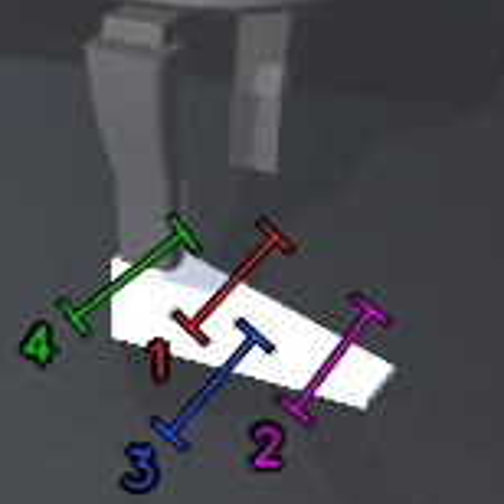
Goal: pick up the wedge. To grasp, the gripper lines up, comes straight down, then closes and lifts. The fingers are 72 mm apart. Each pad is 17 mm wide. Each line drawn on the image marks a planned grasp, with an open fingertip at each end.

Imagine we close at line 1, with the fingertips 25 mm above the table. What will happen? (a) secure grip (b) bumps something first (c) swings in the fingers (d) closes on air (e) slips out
d
